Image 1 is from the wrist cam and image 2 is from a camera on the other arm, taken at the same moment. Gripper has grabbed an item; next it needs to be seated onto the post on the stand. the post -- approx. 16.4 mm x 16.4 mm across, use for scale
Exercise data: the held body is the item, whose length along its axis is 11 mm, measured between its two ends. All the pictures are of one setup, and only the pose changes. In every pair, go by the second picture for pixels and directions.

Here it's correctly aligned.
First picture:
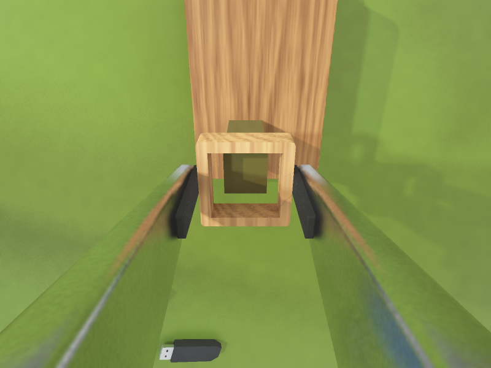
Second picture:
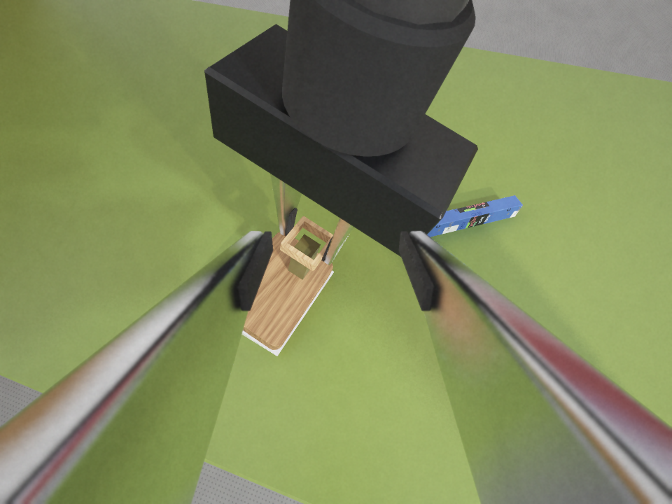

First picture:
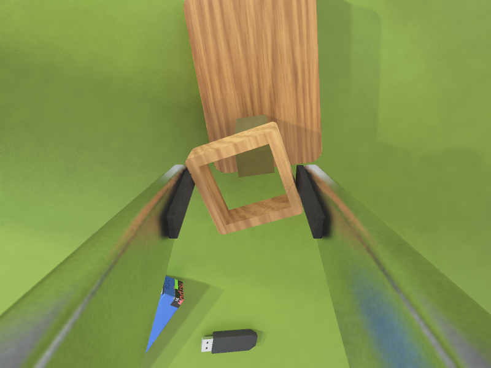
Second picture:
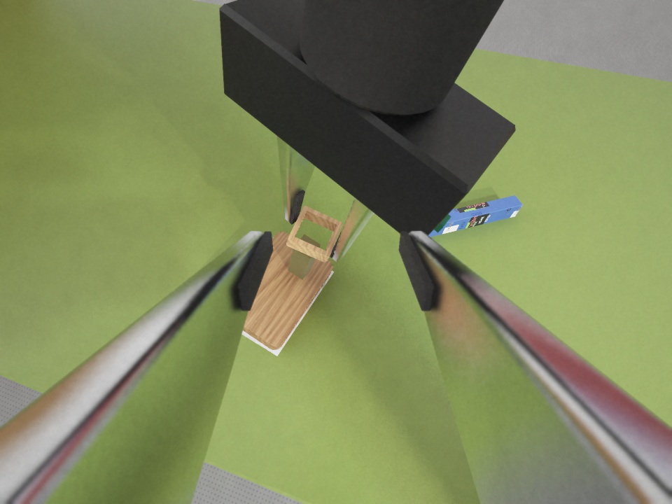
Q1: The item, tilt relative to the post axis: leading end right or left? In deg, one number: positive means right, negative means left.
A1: -4
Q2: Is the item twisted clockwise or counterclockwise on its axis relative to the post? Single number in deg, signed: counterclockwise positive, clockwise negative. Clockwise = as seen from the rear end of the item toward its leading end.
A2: +12
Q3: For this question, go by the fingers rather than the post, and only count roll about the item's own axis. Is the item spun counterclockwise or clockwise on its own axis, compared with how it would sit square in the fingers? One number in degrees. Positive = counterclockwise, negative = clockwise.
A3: +20
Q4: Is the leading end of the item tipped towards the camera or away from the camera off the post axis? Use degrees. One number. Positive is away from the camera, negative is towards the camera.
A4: -1
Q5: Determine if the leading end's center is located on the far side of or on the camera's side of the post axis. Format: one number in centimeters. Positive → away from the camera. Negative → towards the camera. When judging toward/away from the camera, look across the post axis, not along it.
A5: -0.23
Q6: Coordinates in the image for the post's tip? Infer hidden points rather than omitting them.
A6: (307, 246)
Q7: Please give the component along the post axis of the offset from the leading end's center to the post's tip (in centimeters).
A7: 2.09 cm

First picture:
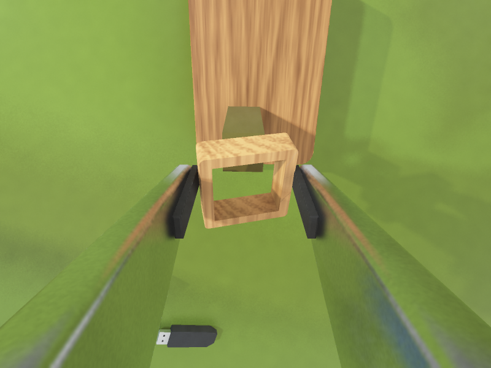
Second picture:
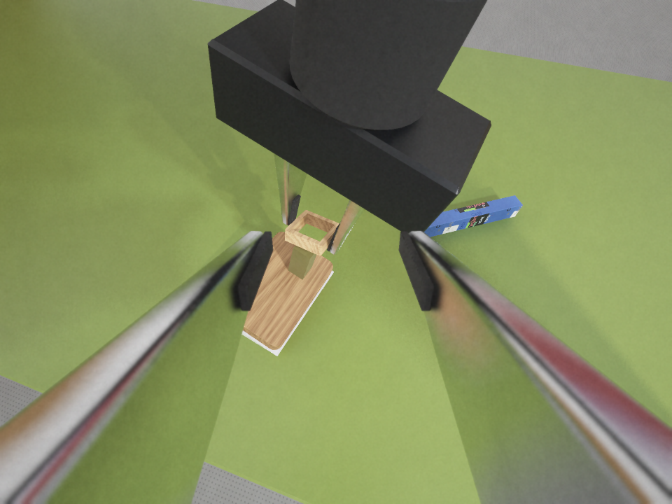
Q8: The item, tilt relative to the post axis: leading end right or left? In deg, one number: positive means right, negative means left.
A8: +9
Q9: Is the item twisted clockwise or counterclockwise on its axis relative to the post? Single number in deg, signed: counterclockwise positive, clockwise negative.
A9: +1
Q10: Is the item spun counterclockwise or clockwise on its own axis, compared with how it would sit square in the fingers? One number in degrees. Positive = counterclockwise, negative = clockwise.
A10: -2
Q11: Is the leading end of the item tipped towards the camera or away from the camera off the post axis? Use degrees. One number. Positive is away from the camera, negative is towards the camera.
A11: -19
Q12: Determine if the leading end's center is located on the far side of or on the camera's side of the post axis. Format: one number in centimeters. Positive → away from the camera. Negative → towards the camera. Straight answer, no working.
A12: +0.41
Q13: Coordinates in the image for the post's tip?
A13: (307, 246)
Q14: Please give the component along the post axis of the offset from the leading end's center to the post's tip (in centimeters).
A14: 0.97 cm

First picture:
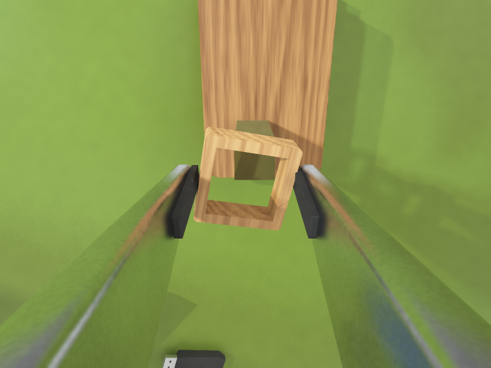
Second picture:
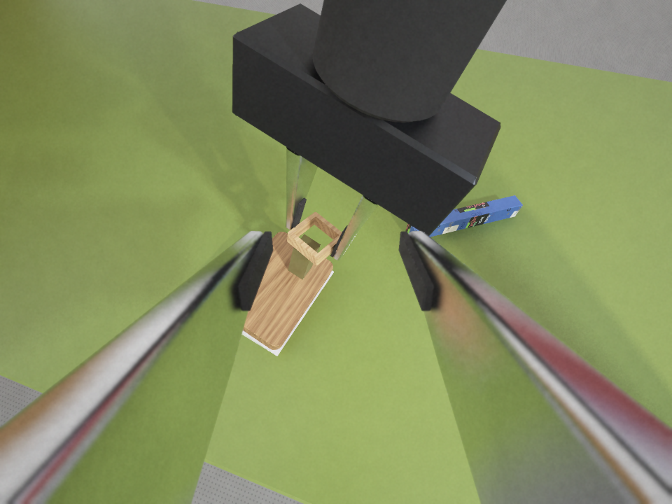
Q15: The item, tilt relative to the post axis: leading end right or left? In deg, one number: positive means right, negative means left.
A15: +5
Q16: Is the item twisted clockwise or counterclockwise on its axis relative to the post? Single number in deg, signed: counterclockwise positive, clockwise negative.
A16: -11
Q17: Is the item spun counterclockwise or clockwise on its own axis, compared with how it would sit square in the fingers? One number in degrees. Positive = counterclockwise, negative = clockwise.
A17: -12
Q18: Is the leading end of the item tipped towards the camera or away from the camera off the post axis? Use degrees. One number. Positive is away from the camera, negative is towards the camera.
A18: -6
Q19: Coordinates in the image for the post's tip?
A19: (307, 246)
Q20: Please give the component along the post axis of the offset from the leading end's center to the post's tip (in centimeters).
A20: 0.91 cm
